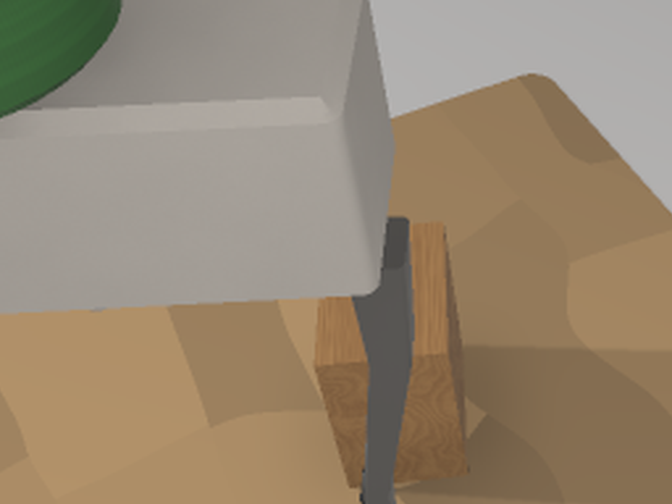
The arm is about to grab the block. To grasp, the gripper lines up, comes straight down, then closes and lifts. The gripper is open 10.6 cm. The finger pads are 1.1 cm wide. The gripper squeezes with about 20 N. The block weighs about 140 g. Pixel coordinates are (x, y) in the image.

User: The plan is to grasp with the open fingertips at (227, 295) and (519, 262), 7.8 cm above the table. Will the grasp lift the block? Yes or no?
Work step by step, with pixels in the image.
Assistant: Way in: clear.
Between the pads: nothing. They close 0.5 cm short of it.
Answer: No
